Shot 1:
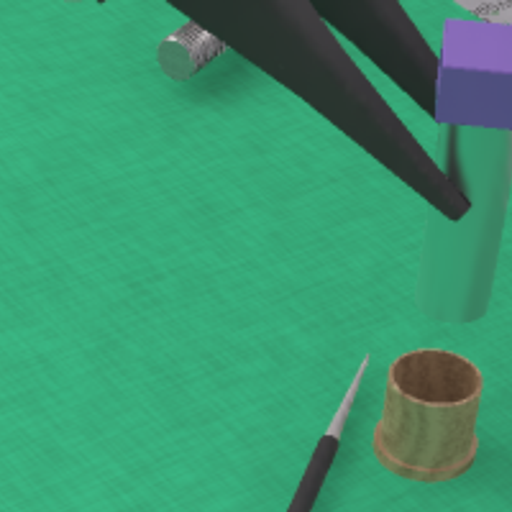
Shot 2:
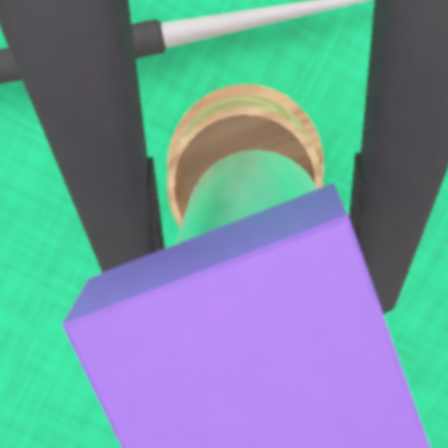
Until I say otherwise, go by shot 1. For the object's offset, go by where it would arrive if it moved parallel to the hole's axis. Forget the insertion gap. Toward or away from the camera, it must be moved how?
Toward the camera
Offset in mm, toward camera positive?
-1.9 mm
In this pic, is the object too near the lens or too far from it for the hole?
Too far
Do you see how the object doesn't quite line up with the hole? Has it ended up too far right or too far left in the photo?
It's ended up too far right.
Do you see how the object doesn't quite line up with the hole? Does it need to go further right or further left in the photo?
It needs to go further left.
